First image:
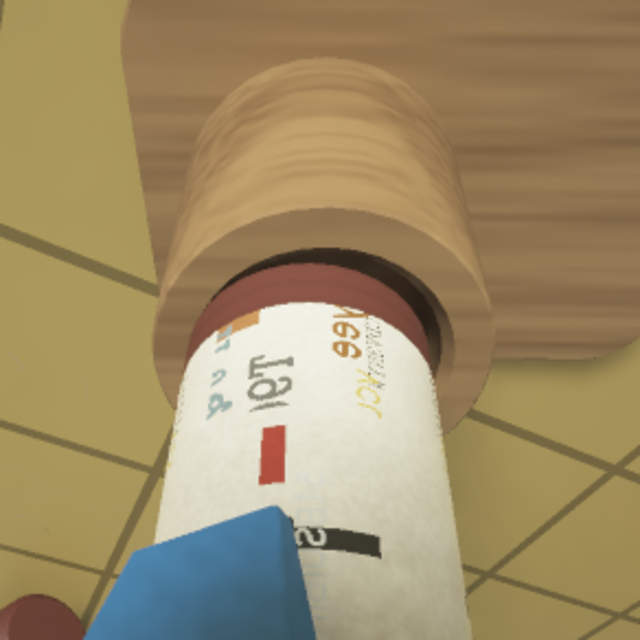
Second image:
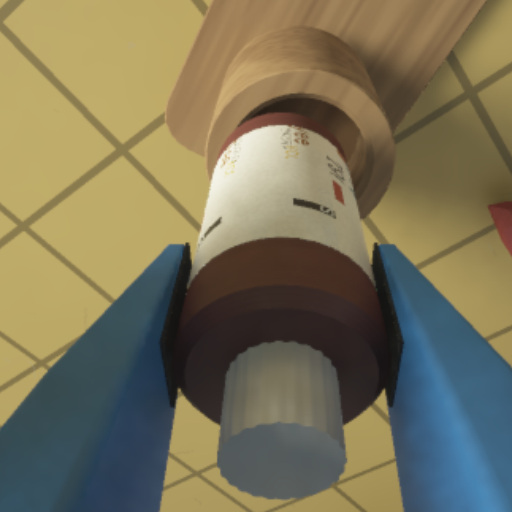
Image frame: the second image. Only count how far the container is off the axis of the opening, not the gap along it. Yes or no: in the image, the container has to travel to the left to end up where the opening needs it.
No
